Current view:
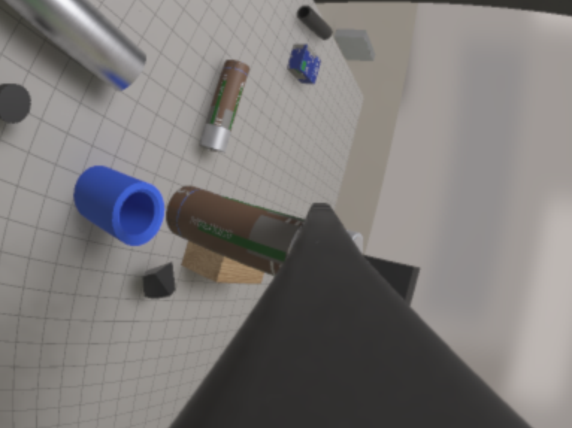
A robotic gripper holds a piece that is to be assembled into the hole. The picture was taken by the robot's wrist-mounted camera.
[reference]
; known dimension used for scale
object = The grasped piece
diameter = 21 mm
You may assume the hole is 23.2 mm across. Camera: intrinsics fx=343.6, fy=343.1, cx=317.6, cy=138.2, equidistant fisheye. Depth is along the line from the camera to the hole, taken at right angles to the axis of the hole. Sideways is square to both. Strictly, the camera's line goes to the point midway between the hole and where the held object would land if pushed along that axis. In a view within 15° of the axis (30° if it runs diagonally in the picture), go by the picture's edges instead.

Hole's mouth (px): (139, 214)
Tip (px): (184, 210)
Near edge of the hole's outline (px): (123, 207)
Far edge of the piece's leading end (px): (200, 217)
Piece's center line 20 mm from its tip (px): (222, 224)
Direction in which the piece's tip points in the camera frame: [-0.90, -0.14, 0.42]
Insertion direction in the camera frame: [-0.90, -0.13, 0.42]
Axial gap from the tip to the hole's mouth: 43.8 mm
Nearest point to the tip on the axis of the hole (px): (199, 242)
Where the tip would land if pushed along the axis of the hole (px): (125, 186)

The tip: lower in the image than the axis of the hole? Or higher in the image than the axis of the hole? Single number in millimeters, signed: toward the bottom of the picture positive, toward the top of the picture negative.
-9.9

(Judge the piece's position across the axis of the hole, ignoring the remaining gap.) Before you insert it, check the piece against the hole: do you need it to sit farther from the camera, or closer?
Farther

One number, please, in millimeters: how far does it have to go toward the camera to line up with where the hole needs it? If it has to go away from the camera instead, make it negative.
-15.3 mm
